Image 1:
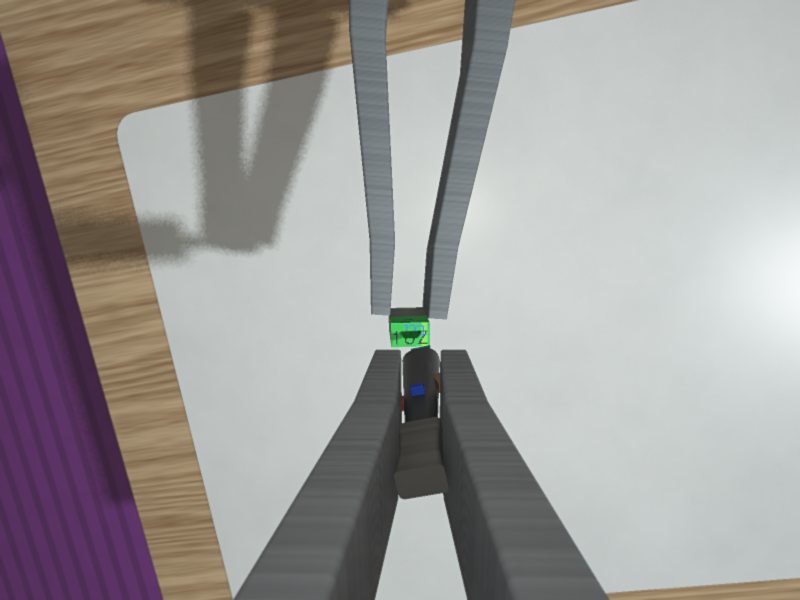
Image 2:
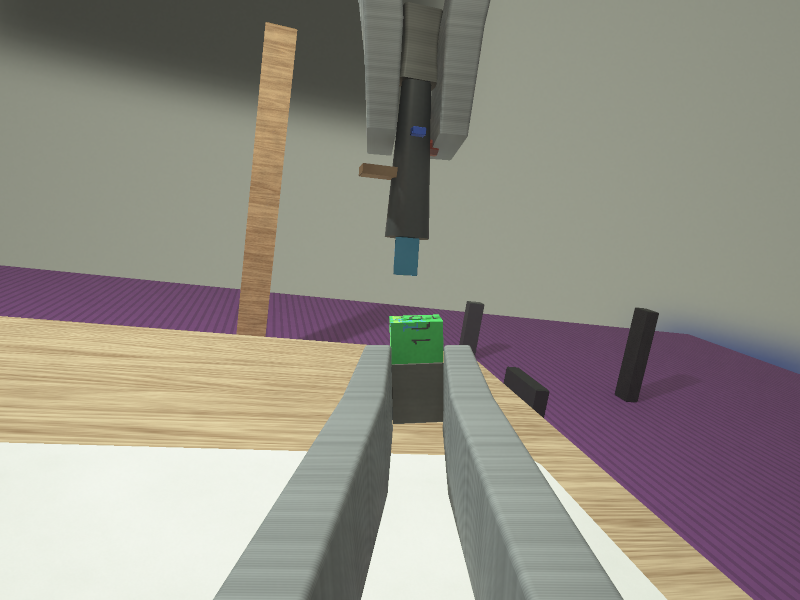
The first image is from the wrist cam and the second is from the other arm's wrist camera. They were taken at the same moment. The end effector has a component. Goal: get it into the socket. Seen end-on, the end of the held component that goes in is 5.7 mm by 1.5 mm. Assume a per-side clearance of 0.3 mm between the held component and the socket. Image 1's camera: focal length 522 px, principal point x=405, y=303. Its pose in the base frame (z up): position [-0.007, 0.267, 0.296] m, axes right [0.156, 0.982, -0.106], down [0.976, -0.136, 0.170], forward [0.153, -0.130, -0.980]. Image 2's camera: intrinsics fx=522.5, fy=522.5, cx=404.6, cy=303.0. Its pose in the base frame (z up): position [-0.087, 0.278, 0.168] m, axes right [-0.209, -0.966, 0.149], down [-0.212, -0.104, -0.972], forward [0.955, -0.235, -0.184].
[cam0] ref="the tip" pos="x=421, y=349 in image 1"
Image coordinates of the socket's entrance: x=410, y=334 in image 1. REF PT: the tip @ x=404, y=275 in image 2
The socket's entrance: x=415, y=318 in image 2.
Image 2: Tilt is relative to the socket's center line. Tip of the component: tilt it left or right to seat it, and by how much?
Right by 5°

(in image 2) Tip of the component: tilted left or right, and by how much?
Left by 5°

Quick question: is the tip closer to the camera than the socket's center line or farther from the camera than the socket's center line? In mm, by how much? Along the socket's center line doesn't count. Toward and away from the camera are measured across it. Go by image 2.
2 mm farther

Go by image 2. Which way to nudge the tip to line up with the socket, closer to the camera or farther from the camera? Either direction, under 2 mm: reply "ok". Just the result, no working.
ok

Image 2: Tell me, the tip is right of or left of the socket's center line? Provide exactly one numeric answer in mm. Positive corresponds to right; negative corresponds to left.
-2

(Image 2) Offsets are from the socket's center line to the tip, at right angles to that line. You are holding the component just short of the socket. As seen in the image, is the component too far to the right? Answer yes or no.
No

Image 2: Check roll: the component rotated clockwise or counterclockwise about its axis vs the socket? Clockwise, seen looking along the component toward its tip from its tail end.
Counterclockwise

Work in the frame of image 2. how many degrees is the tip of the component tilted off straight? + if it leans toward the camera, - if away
+8°
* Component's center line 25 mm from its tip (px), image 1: x=421, y=390
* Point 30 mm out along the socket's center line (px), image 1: x=419, y=364
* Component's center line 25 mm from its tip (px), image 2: x=411, y=165
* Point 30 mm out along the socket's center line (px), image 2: x=413, y=185
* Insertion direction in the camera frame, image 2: [0.02, 0.98, 0.18]
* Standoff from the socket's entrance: 10 mm
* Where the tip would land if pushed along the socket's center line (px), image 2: x=405, y=317
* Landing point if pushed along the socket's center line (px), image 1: x=418, y=340
